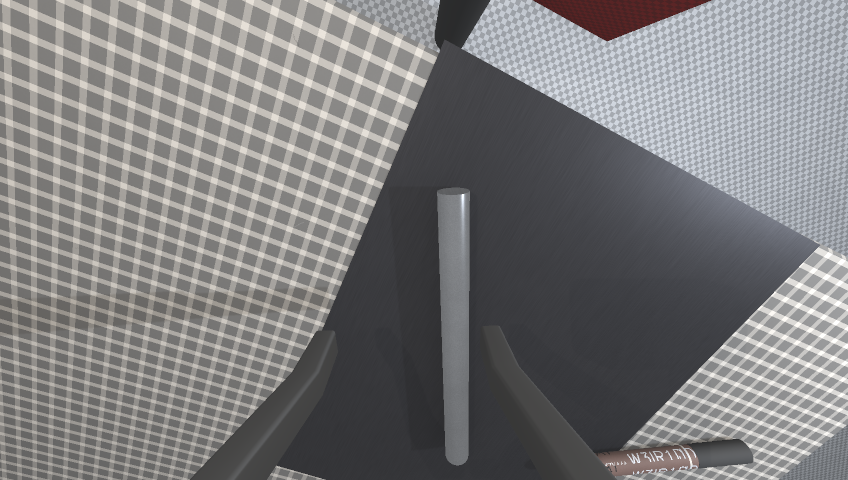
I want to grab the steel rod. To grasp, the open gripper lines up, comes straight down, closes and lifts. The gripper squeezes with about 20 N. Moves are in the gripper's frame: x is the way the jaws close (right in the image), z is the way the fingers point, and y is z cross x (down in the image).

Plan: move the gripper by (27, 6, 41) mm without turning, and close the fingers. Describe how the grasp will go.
It's held firmly, and lifts cleanly.

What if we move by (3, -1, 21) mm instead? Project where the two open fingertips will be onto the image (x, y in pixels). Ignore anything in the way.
(350, 316) and (478, 312)

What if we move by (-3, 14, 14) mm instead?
(340, 345) and (469, 341)

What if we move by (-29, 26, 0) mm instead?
(288, 383) and (424, 379)

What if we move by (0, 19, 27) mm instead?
(351, 337) and (471, 334)

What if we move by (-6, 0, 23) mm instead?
(335, 316) and (462, 312)

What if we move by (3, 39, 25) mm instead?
(359, 365) and (476, 362)

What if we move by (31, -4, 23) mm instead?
(400, 308) and (528, 304)

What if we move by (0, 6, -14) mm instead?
(330, 373) and (484, 368)
